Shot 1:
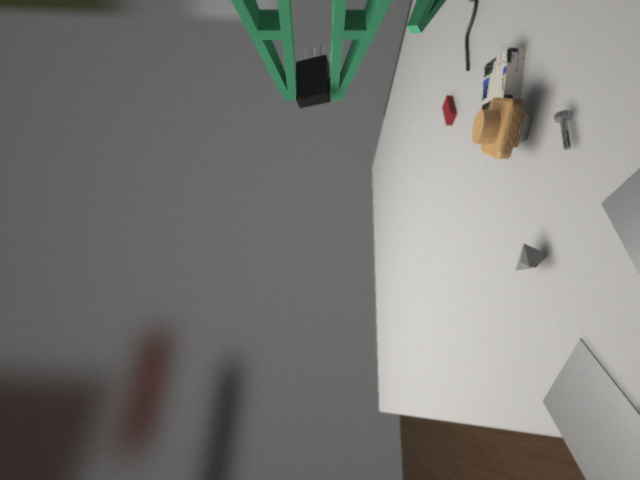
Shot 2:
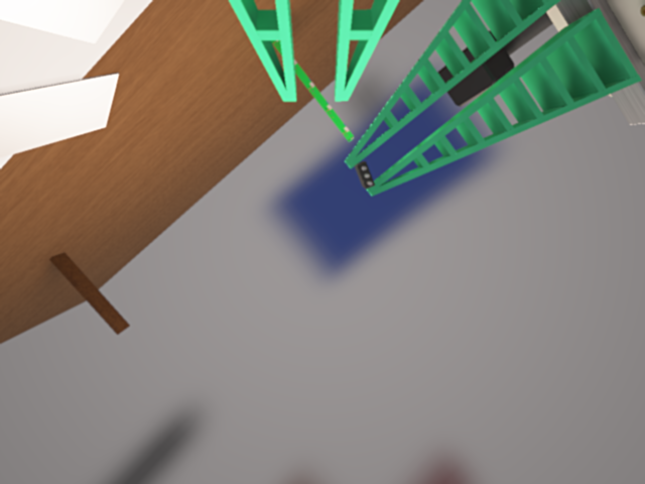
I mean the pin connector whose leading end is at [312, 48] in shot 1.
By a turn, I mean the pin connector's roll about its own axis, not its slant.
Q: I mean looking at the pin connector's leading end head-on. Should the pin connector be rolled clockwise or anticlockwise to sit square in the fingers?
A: Anticlockwise

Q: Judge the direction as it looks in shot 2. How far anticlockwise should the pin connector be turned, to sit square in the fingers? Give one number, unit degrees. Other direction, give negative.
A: 16

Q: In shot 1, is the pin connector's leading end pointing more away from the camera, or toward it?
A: Away

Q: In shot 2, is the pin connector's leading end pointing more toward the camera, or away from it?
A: Toward
